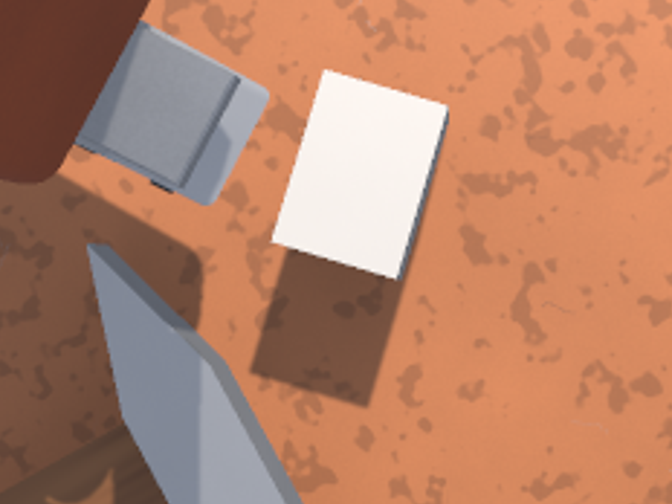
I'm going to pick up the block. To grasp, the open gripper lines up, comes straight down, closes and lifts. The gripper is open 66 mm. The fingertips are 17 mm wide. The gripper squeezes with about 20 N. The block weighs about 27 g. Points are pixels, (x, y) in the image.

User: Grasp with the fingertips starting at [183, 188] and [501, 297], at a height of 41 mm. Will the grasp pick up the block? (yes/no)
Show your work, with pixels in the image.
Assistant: Way in: clear.
Between the pads: nothing. They close 10 mm short of it.
Answer: no
